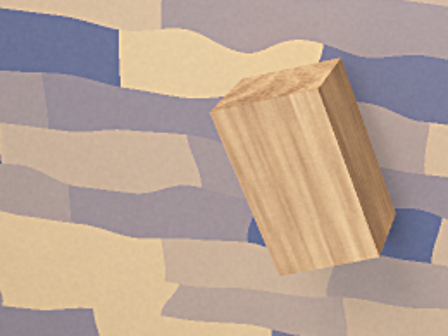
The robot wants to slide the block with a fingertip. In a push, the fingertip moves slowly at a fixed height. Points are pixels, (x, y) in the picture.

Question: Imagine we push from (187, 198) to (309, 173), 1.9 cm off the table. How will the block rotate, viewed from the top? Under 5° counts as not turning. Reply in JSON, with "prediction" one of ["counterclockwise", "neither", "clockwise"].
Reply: {"prediction": "neither"}
